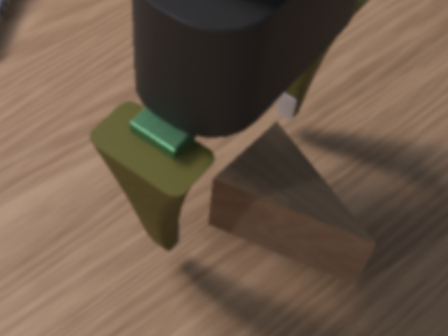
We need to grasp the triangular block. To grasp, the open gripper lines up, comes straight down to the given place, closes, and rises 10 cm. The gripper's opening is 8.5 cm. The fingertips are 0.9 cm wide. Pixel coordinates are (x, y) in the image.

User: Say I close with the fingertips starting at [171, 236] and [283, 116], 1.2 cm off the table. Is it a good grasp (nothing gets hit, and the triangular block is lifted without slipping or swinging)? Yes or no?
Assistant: No
